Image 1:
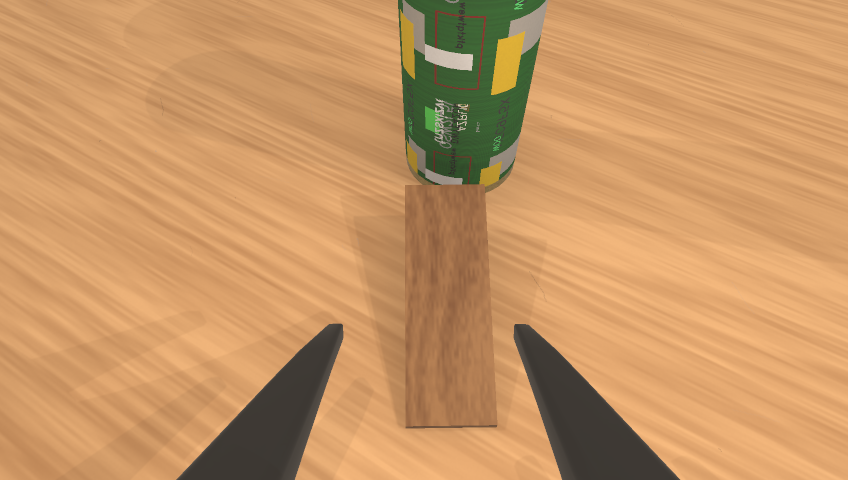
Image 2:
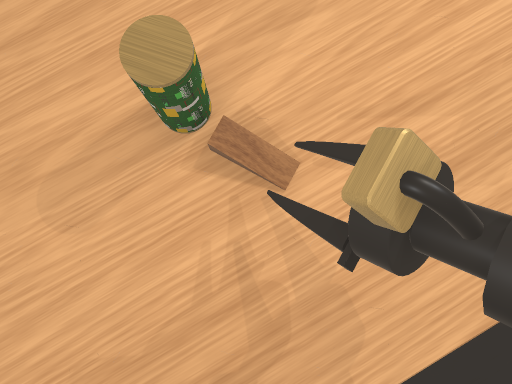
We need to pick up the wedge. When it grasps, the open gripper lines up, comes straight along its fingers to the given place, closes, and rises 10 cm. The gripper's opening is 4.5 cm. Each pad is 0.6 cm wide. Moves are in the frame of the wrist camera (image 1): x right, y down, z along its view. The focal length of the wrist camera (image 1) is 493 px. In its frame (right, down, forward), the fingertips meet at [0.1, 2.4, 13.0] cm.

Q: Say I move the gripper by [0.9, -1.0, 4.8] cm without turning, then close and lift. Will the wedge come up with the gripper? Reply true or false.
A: false

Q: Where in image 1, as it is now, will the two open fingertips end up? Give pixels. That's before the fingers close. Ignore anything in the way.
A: [389, 278] and [514, 278]
